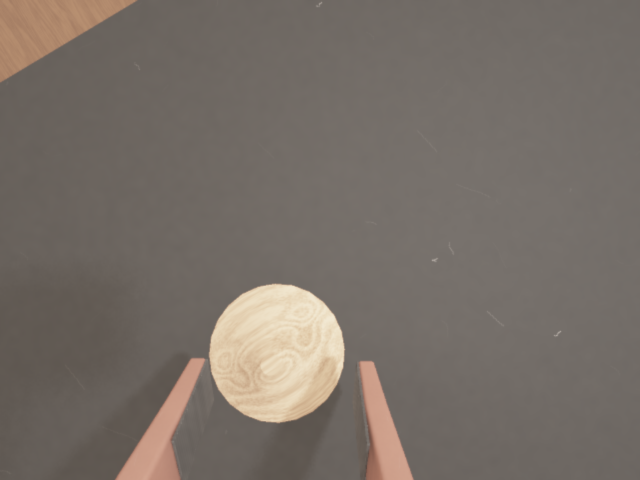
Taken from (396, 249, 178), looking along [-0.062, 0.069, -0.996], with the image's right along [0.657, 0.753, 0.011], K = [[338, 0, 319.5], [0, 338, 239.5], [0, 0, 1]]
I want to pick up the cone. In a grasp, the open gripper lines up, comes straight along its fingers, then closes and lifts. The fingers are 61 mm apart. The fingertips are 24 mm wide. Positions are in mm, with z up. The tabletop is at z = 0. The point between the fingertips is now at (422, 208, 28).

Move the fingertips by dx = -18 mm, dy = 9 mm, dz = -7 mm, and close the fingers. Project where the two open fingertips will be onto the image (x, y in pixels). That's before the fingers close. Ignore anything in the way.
(205, 329) and (340, 332)

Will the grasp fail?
Yes.
